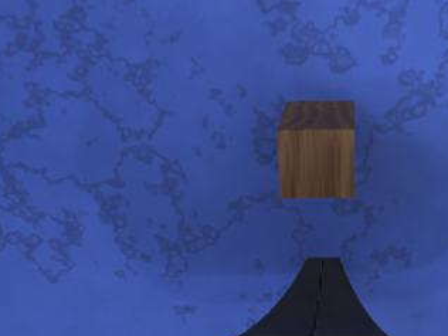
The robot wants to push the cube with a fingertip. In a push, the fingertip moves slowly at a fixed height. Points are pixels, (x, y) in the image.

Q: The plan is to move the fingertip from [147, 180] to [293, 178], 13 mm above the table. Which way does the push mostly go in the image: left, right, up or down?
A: right

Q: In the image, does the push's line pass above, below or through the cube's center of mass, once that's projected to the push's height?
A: Below it

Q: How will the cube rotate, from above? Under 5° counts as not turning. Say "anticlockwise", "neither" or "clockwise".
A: anticlockwise
